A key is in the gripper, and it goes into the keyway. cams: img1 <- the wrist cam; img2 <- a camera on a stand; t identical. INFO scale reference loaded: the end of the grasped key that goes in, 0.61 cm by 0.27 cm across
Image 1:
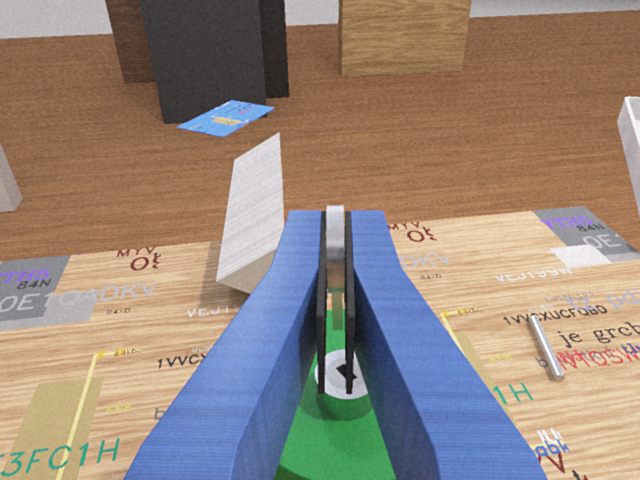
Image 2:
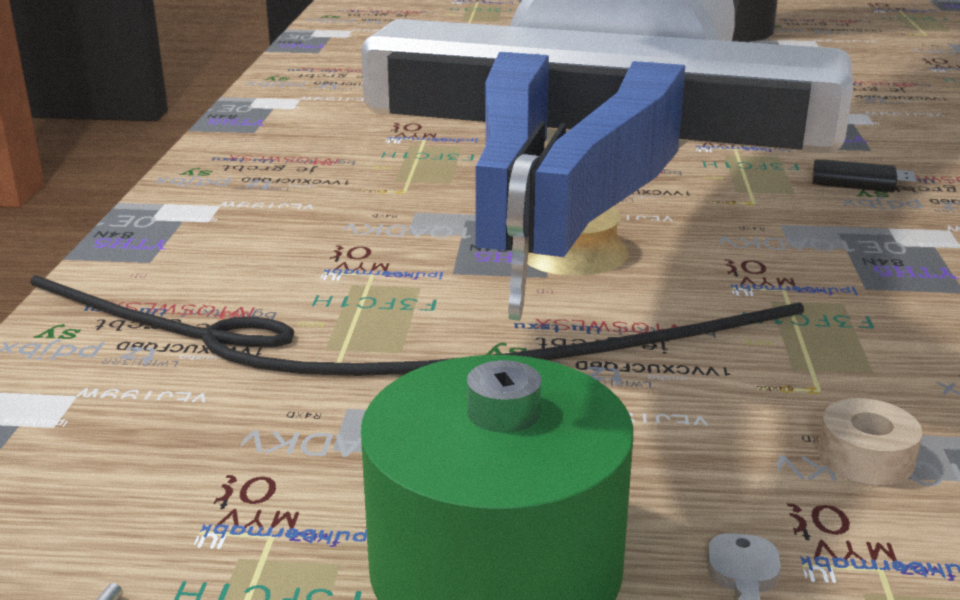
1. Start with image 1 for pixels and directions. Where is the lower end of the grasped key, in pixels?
[338, 327]
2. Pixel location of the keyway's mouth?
[346, 372]
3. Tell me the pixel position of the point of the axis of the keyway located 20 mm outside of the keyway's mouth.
[347, 322]
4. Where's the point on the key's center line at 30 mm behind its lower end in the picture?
[335, 250]
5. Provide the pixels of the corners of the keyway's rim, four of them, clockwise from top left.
[335, 368], [344, 363], [357, 377], [348, 382]
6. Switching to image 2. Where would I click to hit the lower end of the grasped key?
[514, 318]
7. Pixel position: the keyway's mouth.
[504, 379]
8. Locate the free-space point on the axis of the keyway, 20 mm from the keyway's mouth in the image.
[505, 308]
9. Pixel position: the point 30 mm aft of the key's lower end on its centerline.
[524, 197]
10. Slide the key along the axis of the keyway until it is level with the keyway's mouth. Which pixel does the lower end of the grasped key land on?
[513, 381]
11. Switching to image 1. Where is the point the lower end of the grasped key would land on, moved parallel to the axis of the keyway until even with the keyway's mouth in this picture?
[337, 371]
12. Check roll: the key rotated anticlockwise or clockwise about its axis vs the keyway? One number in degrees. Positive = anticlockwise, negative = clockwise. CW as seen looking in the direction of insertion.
-36.3
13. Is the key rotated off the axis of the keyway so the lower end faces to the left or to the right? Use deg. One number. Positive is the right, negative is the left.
1.1
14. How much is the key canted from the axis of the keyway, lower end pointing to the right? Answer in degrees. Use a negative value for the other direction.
1.1
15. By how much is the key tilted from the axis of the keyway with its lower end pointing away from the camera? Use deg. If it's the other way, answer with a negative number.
9.8
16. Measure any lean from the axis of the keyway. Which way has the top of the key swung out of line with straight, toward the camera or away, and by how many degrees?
Toward the camera, 9.8°
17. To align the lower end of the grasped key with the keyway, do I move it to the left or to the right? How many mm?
Right, 2.5 mm
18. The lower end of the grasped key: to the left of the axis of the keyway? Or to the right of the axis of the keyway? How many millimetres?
Left, 2.5 mm
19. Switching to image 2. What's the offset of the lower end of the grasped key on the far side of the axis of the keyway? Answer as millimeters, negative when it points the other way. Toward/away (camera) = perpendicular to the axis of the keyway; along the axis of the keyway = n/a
-1.0
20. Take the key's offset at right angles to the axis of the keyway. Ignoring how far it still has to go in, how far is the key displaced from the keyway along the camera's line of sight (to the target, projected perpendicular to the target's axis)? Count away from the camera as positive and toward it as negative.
-1.0 mm
